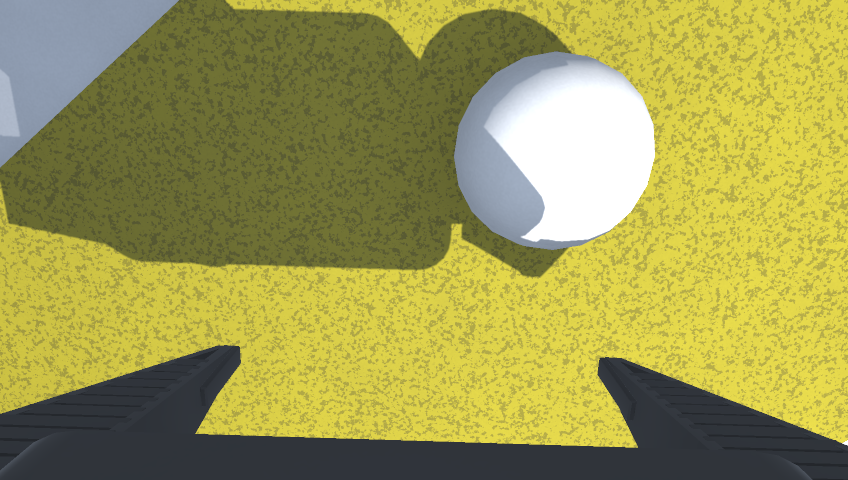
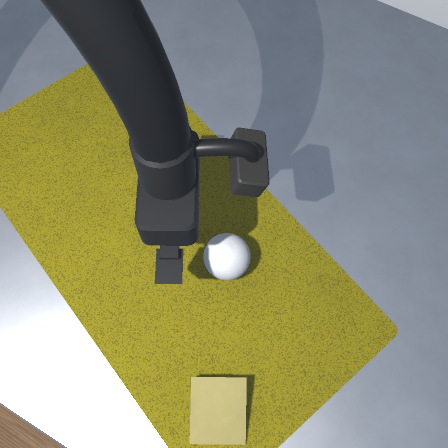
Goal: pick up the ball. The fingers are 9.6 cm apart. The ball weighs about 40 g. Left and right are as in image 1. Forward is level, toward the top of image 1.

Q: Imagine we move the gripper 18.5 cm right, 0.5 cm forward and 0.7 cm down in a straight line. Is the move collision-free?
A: Yes
